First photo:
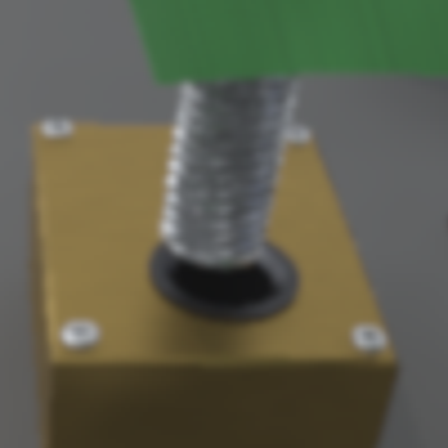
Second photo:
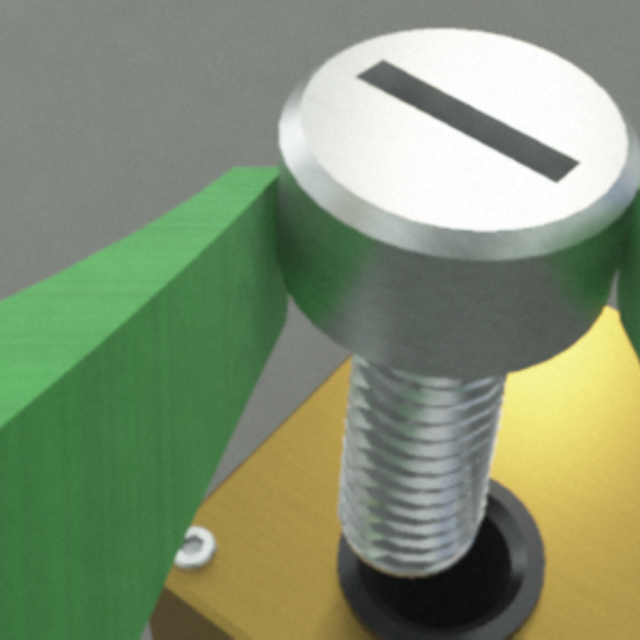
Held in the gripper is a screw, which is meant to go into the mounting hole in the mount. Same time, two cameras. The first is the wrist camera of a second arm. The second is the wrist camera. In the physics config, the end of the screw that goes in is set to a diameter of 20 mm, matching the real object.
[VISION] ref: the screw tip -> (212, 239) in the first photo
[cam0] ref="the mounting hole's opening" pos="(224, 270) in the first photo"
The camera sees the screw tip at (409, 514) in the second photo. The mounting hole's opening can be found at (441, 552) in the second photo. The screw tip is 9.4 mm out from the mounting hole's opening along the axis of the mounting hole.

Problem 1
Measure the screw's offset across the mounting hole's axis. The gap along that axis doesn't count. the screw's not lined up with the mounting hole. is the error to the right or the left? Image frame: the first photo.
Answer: to the left
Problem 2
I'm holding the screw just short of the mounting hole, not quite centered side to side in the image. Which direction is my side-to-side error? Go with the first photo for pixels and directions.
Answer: Leftward.
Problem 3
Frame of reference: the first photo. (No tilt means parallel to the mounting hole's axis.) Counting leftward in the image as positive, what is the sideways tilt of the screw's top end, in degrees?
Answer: -2°
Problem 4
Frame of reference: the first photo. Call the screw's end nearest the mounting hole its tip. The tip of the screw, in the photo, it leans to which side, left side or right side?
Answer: left
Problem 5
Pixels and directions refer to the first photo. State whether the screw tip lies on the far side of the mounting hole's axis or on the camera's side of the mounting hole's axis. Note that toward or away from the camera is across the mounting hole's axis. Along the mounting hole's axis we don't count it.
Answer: camera's side
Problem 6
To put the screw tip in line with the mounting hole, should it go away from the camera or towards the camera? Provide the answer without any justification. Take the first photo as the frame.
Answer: away
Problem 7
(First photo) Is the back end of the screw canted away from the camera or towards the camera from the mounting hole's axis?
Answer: away
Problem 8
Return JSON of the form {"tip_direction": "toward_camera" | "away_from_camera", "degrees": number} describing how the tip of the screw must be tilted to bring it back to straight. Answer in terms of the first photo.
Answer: {"tip_direction": "away_from_camera", "degrees": 2}
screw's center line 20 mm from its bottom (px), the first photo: (228, 148)
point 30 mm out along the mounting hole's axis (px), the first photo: (243, 139)
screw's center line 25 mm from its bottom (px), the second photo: (425, 395)
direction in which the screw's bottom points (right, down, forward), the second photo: [-0.11, 0.81, 0.57]
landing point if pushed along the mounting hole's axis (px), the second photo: (407, 554)
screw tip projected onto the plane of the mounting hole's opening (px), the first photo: (207, 278)
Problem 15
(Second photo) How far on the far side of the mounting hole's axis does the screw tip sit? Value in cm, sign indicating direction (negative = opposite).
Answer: -0.1
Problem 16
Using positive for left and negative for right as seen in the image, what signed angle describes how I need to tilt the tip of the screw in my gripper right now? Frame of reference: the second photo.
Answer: -3°
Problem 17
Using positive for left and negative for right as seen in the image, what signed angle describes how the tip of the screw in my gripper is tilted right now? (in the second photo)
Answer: 3°
